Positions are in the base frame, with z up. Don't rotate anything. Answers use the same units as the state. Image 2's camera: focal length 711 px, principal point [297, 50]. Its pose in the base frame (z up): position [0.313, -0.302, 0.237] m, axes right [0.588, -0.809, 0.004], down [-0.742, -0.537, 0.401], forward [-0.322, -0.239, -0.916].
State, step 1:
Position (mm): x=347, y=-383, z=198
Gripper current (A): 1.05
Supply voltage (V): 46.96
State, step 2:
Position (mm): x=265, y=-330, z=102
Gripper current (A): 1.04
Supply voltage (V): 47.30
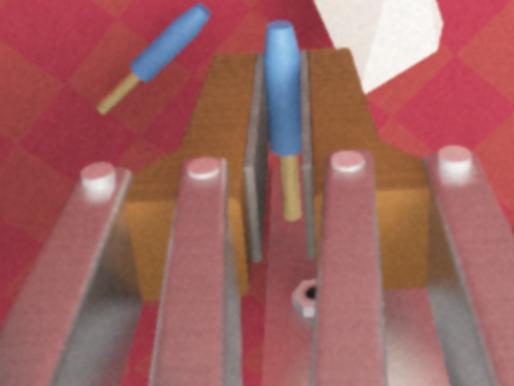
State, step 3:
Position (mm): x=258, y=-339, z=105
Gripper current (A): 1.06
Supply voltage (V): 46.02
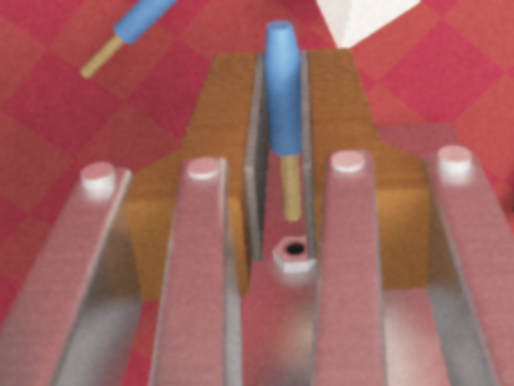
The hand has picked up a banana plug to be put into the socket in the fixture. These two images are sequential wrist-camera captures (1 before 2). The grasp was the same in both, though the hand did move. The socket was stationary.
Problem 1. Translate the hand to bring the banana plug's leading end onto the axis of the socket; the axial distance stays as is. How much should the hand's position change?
x=0, y=0, z=-3
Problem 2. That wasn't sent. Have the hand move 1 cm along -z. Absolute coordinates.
x=258, y=-339, z=95
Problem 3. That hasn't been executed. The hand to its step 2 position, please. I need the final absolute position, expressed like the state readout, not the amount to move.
x=265, y=-330, z=102
